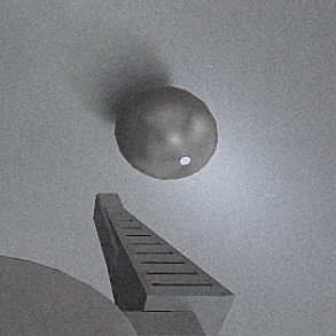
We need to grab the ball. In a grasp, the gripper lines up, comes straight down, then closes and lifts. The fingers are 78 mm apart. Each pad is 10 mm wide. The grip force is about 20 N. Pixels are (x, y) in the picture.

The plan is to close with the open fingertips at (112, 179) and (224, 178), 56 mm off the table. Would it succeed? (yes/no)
no
